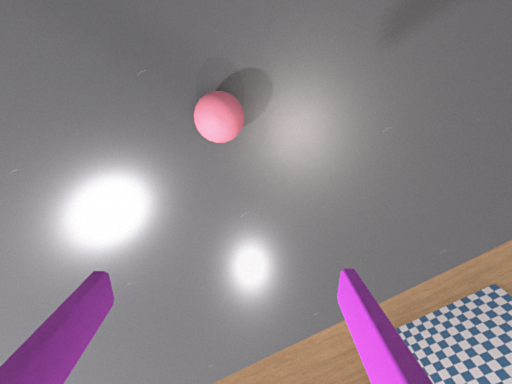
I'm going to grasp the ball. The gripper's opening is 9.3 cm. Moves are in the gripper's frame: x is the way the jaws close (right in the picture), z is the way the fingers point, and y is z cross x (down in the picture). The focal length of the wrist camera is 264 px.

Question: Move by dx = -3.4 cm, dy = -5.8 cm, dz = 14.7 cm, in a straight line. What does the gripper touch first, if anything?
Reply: Nothing
